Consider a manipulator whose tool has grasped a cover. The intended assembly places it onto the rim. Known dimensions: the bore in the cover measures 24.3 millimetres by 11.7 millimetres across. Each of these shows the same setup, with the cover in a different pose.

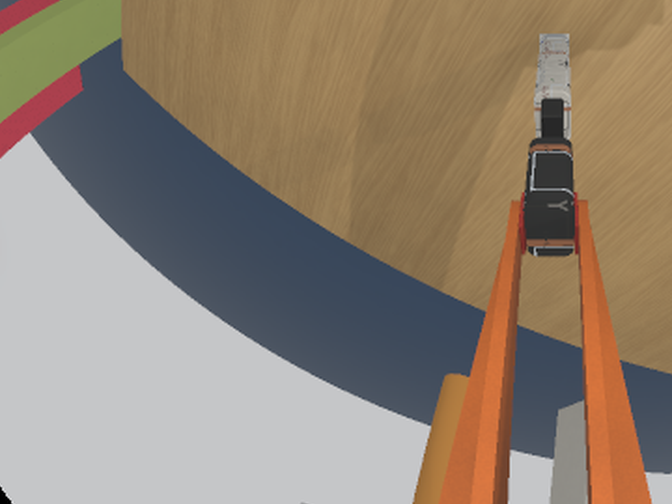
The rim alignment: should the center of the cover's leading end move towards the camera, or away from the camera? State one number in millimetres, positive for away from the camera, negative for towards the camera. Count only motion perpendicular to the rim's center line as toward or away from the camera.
0.0

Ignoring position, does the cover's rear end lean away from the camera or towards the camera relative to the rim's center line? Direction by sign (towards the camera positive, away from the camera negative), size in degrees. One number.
0

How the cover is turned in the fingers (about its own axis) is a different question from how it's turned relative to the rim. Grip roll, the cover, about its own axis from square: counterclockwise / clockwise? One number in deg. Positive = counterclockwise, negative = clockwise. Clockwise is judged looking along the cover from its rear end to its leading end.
0

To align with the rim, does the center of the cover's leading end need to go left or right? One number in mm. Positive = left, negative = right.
0.0

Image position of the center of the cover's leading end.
(551, 166)

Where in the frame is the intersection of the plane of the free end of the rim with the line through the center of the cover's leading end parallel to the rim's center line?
(552, 136)

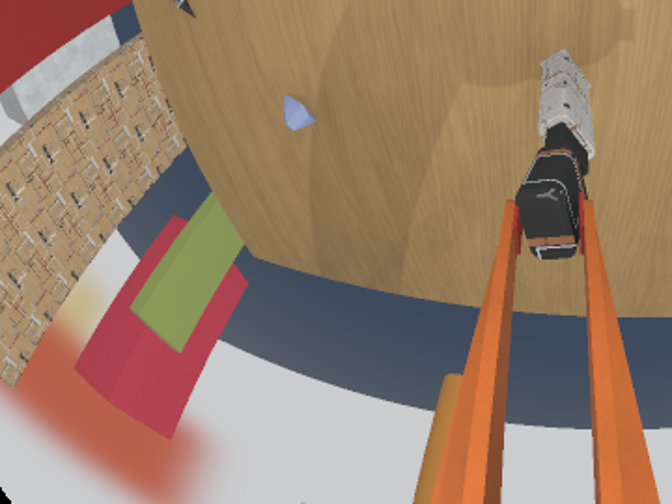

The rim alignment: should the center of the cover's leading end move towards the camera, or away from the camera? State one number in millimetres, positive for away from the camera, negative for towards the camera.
3.7

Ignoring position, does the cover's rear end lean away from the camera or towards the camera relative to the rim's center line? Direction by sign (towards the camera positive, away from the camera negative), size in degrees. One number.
12

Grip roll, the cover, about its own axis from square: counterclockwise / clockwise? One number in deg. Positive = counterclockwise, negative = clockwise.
12

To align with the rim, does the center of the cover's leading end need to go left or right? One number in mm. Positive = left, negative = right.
-2.0

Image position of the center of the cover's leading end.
(562, 177)

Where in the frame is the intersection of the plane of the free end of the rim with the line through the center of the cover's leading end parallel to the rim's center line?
(562, 154)

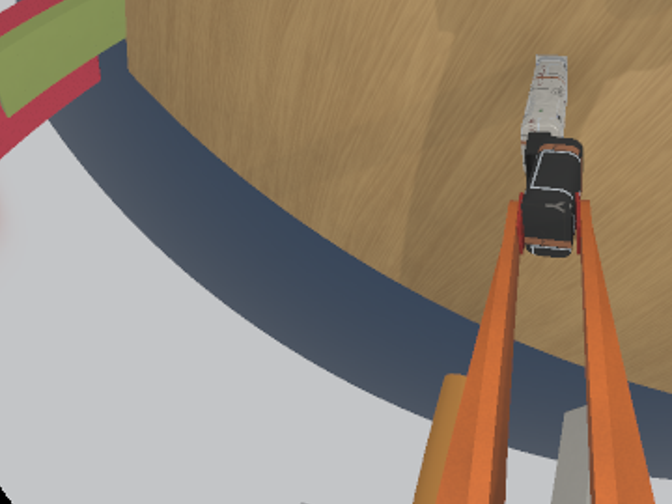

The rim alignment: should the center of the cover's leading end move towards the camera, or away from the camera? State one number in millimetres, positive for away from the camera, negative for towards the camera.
5.8

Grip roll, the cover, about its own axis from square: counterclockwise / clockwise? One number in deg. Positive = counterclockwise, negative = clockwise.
0

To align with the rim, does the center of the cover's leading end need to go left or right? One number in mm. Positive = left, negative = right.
9.5

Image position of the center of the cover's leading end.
(562, 166)

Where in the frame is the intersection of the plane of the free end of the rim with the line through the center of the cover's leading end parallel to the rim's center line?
(562, 165)

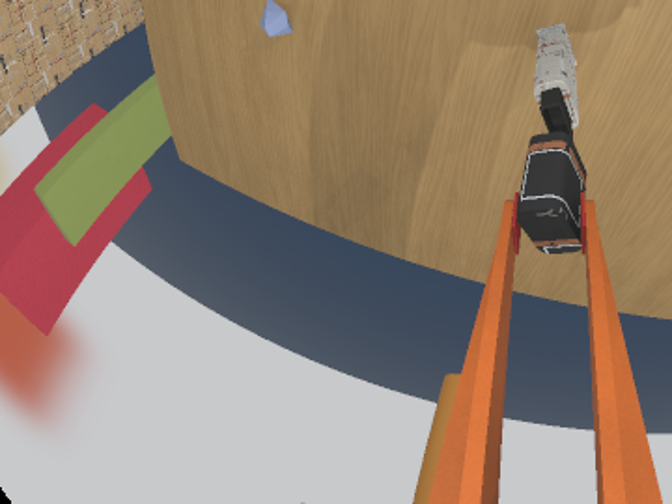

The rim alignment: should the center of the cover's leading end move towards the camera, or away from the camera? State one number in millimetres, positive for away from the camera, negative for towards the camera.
6.5

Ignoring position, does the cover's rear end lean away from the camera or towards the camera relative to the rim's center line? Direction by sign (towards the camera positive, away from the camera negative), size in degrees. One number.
-10

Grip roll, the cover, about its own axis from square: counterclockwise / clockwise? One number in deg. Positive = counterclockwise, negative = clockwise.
17

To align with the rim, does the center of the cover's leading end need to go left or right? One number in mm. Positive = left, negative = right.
0.9

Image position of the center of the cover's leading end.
(559, 157)

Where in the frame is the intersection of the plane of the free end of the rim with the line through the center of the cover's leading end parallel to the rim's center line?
(558, 112)

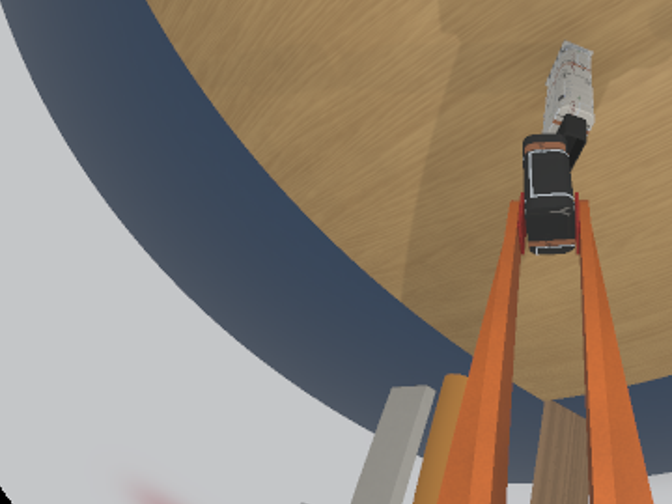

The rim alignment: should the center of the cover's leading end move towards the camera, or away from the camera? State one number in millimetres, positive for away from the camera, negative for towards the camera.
2.0

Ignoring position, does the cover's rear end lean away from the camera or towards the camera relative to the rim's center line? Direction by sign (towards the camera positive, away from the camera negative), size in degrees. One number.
-8

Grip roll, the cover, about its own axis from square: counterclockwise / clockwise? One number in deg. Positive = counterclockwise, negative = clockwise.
0

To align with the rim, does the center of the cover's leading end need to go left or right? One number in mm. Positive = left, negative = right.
-8.3

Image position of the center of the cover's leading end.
(545, 160)

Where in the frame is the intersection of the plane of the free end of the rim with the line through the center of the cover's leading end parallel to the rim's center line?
(546, 150)

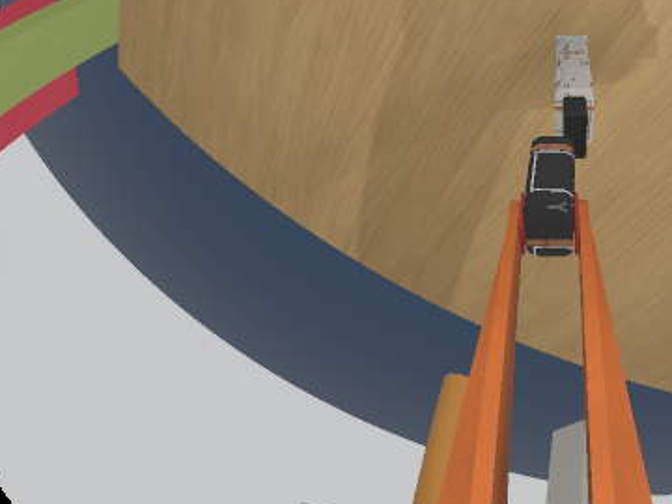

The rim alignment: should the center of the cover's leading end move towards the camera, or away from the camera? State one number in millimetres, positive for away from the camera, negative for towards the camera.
-6.7

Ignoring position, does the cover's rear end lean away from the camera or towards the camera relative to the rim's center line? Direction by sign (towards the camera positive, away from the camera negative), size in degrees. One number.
-4

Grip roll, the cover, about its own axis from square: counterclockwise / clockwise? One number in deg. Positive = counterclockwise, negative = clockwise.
0

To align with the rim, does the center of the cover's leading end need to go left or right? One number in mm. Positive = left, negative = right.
-8.8

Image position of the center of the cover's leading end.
(553, 165)

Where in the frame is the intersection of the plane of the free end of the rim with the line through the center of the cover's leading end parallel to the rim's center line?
(554, 149)

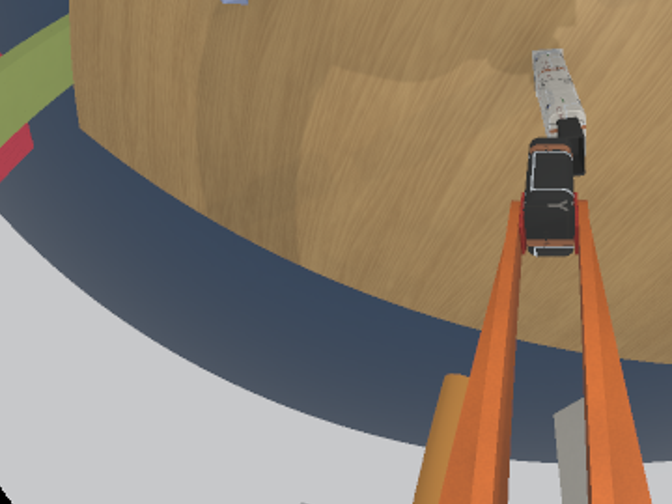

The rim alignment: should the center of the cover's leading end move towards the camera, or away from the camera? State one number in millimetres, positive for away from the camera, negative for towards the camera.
7.5

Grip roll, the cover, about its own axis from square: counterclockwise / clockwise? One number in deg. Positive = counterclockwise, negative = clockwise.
0

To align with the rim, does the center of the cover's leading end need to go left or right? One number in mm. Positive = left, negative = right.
-10.0

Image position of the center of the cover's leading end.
(551, 166)

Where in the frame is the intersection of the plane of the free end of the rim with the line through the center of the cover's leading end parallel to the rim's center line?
(547, 149)

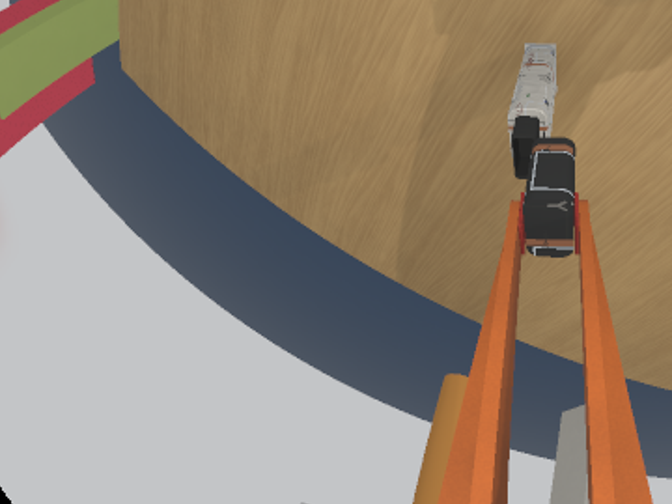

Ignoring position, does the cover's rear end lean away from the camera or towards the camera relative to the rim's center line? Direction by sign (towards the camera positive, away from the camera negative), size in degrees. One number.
0

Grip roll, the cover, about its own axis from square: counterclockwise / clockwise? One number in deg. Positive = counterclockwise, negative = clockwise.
0

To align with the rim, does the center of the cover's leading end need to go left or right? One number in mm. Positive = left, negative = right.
12.1

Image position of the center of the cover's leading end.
(554, 166)

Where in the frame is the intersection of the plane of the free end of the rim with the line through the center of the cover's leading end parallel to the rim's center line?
(554, 161)
